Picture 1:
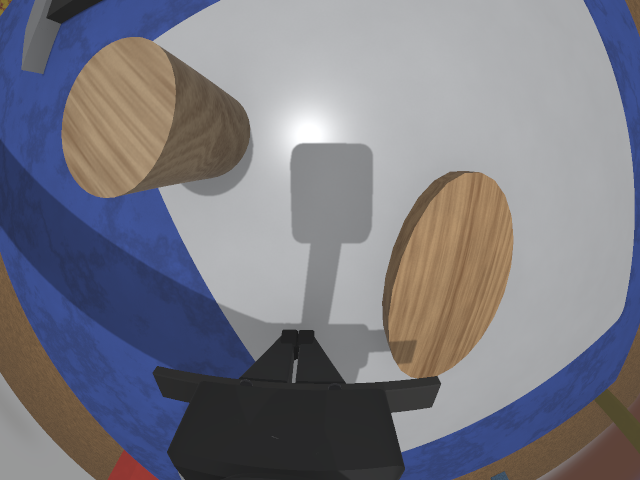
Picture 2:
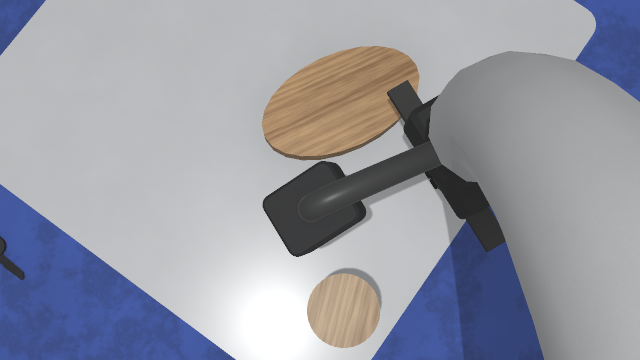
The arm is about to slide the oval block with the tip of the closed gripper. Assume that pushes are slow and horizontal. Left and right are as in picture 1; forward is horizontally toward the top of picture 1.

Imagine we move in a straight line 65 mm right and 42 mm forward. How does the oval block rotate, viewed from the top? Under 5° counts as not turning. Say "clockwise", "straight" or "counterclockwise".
clockwise

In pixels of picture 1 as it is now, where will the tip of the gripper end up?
(425, 264)

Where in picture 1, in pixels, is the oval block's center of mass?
(449, 285)

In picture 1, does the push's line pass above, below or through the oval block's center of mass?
Above it

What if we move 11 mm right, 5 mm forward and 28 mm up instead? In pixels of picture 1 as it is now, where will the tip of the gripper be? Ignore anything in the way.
(318, 364)

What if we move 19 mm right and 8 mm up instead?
(333, 346)

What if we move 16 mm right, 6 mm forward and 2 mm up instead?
(328, 330)

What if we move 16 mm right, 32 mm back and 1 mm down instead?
(327, 377)
